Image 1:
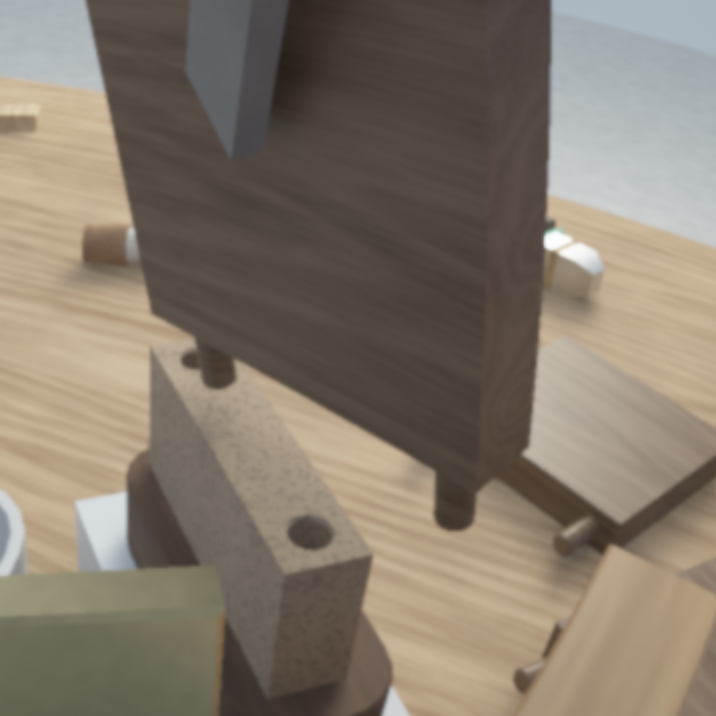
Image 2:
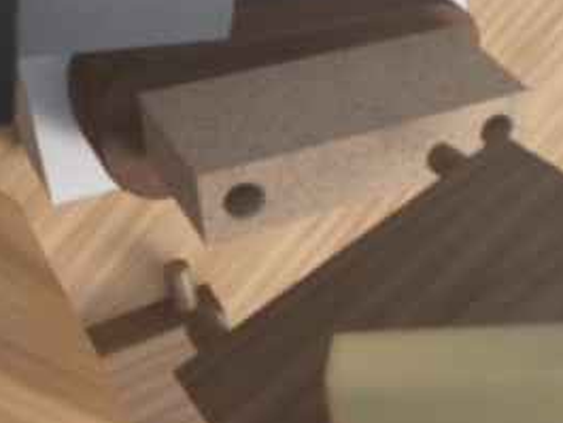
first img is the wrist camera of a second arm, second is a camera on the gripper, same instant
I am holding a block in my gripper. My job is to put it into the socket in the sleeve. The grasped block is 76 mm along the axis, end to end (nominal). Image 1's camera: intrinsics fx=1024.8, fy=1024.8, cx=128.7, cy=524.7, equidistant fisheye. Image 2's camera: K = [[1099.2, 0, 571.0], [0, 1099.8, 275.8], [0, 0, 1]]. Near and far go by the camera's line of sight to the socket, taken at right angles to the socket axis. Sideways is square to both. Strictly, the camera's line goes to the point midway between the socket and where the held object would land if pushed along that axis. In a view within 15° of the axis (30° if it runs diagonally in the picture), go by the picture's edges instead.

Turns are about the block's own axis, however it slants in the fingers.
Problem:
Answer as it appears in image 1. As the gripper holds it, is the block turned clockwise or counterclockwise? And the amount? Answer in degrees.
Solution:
22 deg counterclockwise
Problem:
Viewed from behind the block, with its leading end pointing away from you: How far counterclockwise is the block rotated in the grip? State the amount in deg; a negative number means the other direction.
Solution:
+22
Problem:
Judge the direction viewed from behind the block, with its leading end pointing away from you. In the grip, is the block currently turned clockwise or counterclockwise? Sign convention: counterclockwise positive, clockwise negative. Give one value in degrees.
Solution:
+22
